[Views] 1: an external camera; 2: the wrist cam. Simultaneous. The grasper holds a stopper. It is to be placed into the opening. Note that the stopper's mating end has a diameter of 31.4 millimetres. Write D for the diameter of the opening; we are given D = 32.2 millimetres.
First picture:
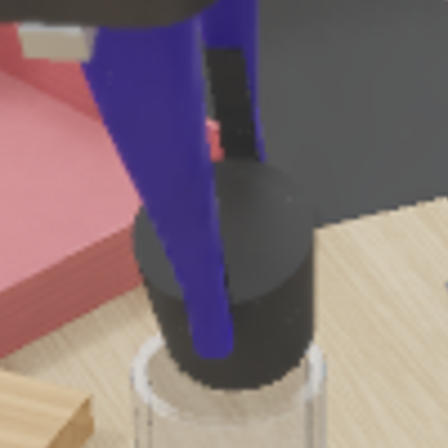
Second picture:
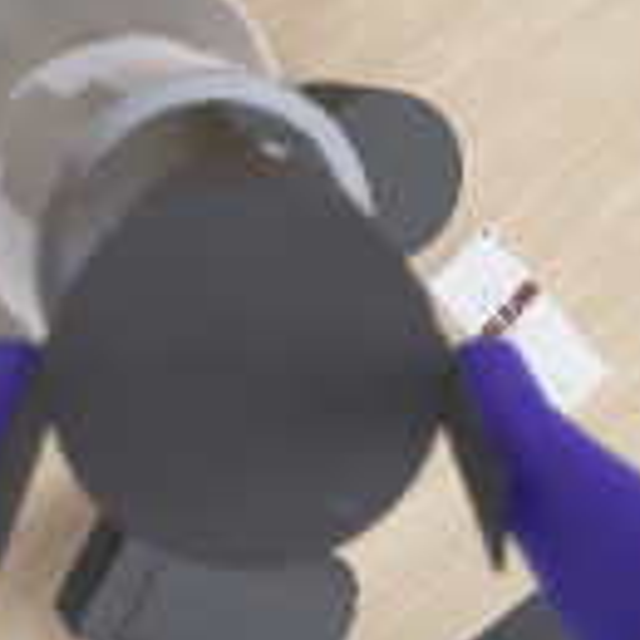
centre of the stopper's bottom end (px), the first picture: (239, 327)
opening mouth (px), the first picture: (228, 368)
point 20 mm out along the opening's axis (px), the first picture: (225, 282)
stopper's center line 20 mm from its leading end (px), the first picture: (228, 265)
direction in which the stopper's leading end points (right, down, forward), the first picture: [0.12, 0.50, 0.86]
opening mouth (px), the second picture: (210, 251)
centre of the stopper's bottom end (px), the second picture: (246, 295)
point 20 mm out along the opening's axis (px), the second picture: (282, 297)
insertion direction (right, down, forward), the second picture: [-0.36, -0.24, 0.90]
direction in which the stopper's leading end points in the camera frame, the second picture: [0.00, -0.24, 0.97]
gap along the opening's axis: 9.6 mm
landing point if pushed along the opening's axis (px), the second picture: (213, 273)
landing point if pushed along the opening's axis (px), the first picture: (240, 368)

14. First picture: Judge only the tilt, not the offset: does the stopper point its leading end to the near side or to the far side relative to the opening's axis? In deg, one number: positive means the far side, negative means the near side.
+20

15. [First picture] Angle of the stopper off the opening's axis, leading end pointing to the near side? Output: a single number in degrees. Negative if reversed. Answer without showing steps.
-20

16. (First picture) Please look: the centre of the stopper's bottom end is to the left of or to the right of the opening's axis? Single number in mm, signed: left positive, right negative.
-2.4

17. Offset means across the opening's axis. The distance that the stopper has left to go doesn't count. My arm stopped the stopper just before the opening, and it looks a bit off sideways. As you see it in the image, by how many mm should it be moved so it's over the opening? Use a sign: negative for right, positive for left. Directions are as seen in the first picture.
+2.4 mm

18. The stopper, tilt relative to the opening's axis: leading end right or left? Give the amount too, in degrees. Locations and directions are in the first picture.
5 degrees right

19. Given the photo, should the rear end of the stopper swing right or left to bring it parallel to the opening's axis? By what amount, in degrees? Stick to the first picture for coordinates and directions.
5 degrees right
